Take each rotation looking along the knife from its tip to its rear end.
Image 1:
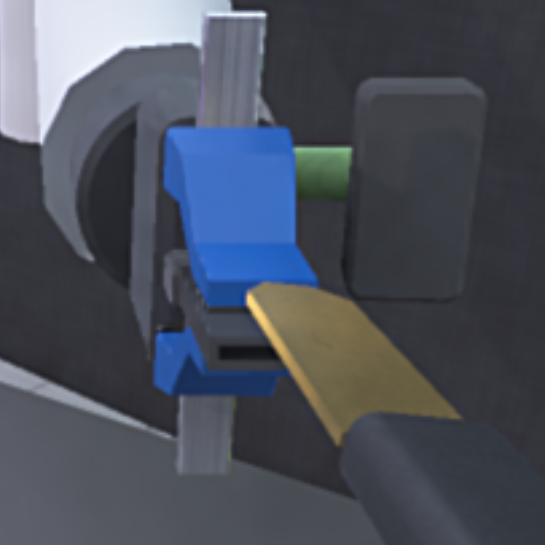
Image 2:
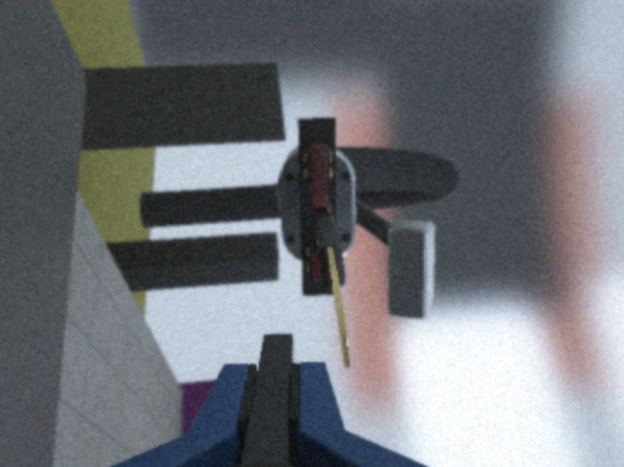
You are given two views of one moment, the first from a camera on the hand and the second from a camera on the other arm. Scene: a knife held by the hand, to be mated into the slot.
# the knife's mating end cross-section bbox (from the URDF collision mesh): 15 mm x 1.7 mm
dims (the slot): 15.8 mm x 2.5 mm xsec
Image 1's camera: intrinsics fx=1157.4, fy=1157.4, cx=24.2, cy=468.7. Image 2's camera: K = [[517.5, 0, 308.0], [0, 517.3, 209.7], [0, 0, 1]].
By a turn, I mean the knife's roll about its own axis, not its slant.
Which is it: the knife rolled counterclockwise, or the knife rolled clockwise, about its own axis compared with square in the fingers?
counterclockwise
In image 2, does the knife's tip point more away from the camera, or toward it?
toward
